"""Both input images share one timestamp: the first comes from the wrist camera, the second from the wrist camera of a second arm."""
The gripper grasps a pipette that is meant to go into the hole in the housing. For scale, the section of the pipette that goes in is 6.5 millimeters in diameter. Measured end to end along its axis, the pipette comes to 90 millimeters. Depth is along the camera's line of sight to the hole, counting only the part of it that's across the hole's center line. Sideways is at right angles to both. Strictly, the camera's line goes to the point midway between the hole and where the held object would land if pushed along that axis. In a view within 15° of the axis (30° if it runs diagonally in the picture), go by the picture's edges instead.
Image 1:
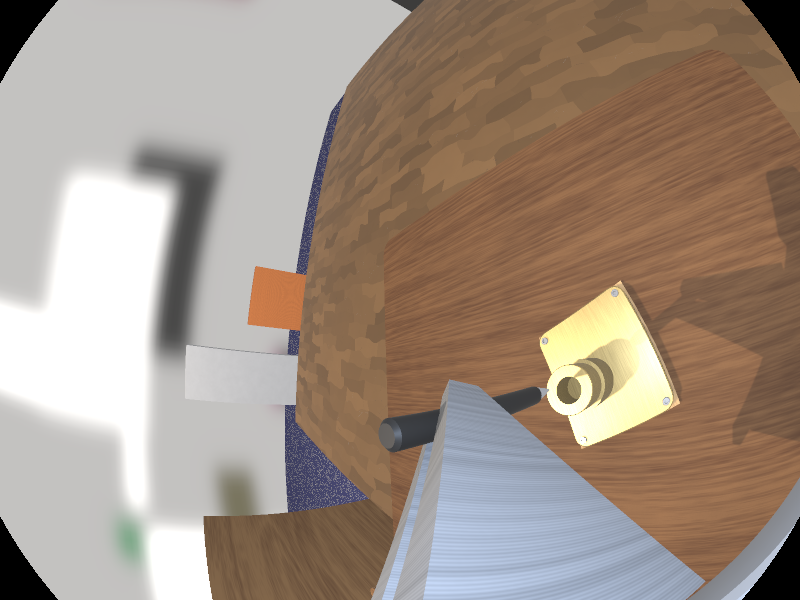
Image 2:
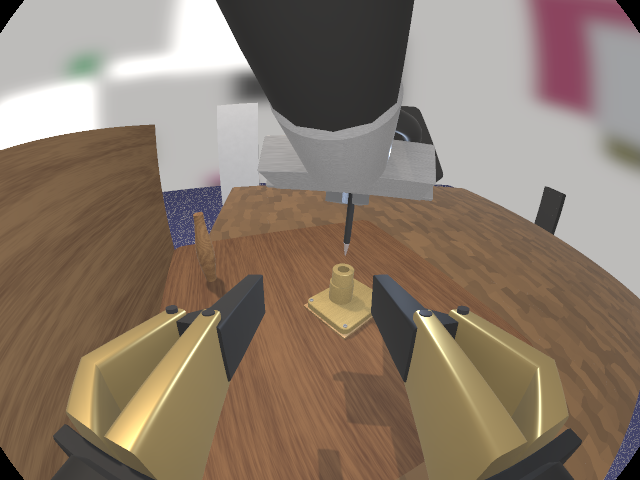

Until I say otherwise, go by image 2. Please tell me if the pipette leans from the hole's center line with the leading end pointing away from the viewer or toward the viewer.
Away
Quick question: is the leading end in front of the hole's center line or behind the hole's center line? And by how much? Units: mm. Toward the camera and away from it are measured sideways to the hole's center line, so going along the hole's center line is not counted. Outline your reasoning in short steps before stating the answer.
Image 2: leading end at [345, 255], hole at [343, 269]
Image 1: leading end at [548, 390], hole at [568, 390]
Let g be the gap along the axis, d the offset away from image 2's camera, and s the offset to the right in image 2
s ≈ 0.2 mm
In image 2 it looks 16.1 mm out along the axis: 0.83 g + 0.55 d = 16.1
In image 1 it looks -3.3 mm across the axis (down is positive): -0.69 d - 0.72 s = -3.3
Solving: g = 16.4 mm, d = 4.6 mm
=> Behind, 4.6 mm
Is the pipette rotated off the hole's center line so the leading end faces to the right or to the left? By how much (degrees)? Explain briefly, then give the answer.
Leading end at [345, 255]
50 mm back along its center line: [349, 215]
If it were straight, that would be at [348, 214]
The difference has a component of 1.1 px to the right
At about 0.95 px/mm, that's 1.1 / 0.95 = 1.2 mm
Its tail end leans asin(1.2 / 50) = 1° that way, so its leading end points to the left
=> Left, 1°
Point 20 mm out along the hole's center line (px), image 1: [553, 395]
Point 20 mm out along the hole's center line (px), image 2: [345, 254]
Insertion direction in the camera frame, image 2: [-0.04, 0.89, 0.45]
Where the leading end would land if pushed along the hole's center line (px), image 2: [343, 267]
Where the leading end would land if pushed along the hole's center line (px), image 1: [561, 386]
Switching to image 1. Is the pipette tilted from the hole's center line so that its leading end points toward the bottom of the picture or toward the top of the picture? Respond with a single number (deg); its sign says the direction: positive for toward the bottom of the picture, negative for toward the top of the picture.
-2
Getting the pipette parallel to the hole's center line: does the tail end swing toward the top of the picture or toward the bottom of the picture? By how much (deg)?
Up, 2°
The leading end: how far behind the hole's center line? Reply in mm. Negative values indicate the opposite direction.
3.3
